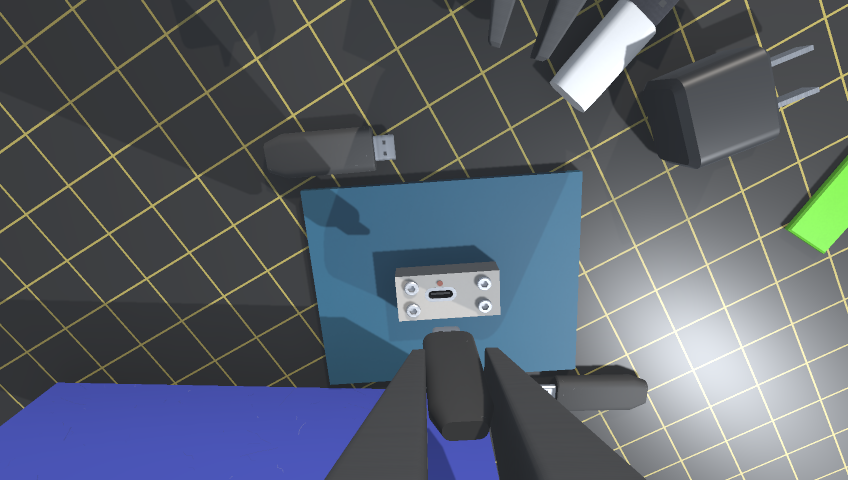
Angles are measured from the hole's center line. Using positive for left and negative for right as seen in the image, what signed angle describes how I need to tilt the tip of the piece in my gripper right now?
-2°

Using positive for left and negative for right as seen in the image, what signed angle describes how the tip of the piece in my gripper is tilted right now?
2°

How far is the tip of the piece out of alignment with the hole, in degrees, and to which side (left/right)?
2 degrees, left

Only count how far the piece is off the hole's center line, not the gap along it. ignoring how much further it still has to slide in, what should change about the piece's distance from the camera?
make it closer

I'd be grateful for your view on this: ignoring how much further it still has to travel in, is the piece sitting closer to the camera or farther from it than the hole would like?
farther
